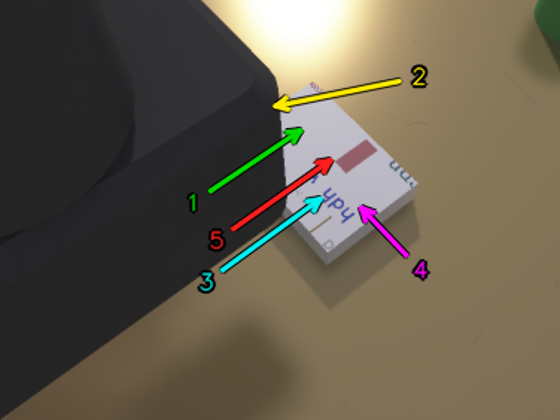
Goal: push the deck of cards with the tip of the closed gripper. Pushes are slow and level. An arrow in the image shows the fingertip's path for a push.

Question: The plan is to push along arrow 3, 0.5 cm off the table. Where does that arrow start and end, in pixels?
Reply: From (222, 270) to (319, 199)

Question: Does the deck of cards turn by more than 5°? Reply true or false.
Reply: true
